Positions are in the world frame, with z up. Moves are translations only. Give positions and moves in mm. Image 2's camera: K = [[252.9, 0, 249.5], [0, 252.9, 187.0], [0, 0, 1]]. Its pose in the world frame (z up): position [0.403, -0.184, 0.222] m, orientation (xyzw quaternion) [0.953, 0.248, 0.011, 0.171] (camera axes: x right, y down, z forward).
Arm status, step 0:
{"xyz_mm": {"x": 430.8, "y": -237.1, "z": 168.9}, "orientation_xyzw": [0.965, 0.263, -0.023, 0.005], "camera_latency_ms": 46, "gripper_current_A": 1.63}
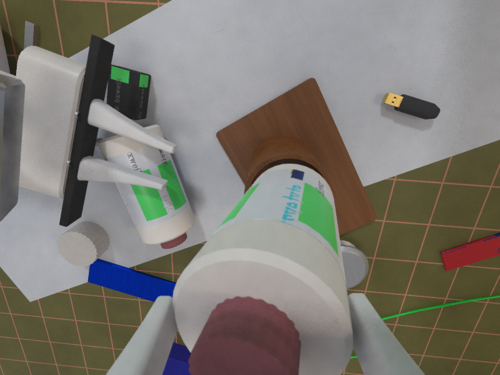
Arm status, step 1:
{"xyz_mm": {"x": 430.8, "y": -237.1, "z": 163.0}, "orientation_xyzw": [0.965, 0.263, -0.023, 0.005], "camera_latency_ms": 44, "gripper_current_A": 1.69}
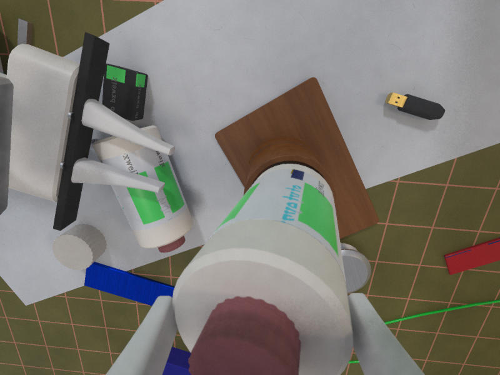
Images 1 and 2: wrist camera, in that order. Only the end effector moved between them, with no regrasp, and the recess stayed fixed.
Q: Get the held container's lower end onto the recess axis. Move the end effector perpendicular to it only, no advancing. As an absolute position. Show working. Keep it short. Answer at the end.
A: Now at {"x": 430.8, "y": -237.1, "z": 163.0}
Move by {"x": 1.2, "y": -2.3, "z": 0.0}
x: 430.8 + 1.2 = 432.0
y: -237.1 - 2.3 = -239.4
z: 163.0 + 0.0 = 163.0
Final answer: {"x": 432.0, "y": -239.4, "z": 163.0}
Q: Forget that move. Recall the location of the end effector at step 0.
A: {"x": 430.8, "y": -237.1, "z": 168.9}
